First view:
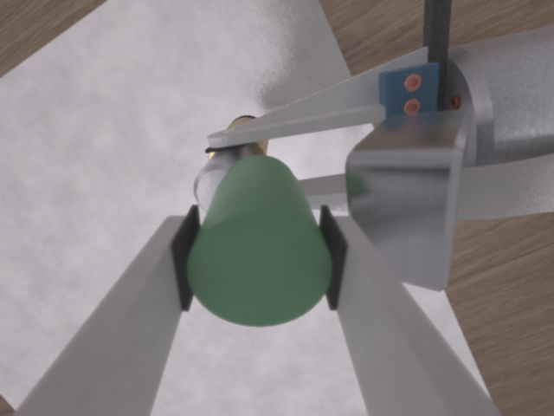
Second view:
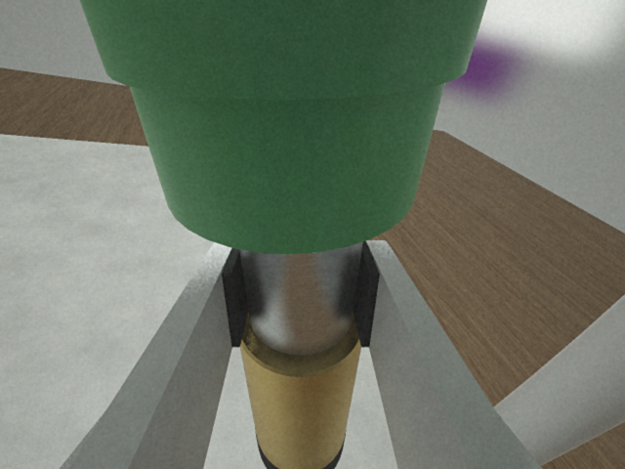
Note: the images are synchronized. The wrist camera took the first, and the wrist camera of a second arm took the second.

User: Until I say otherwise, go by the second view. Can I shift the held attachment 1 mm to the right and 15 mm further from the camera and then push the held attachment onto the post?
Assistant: Not yet. Swing the held attachment's tail end 3° further from the camera, pivoting on its leading end. Then make that move, and push it straight on.
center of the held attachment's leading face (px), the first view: (260, 191)
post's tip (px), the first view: (222, 194)
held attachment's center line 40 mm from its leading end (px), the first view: (260, 251)
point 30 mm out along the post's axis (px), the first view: (205, 235)
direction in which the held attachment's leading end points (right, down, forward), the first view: [-0.02, -0.43, 0.90]
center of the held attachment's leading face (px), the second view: (291, 177)
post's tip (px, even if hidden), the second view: (300, 145)
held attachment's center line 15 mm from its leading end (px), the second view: (288, 34)
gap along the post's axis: 1 mm
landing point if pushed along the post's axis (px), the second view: (291, 185)
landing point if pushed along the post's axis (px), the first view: (260, 190)
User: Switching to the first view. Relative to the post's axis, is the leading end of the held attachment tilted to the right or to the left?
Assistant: left
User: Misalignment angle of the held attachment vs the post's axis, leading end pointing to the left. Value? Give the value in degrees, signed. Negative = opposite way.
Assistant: 3
